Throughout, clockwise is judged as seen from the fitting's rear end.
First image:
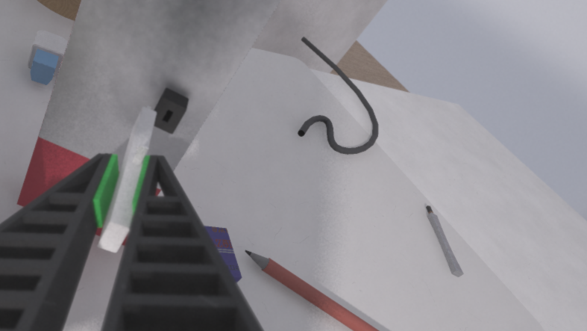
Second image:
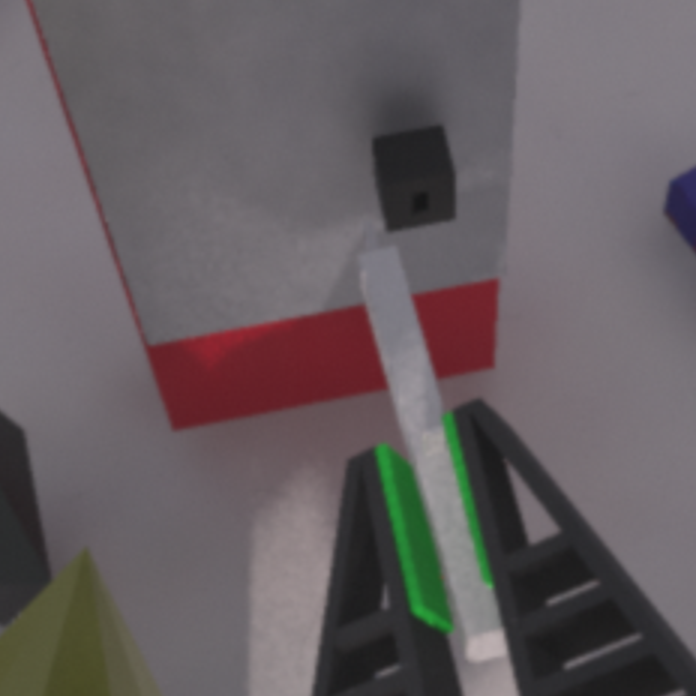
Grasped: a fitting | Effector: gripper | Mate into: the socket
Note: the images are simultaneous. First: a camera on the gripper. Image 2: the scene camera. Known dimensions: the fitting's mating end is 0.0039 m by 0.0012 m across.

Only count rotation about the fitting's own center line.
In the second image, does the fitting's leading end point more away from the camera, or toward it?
away

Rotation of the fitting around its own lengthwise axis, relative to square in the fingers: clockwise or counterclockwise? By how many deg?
25 degrees clockwise

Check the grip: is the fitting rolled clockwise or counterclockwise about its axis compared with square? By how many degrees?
25 degrees clockwise
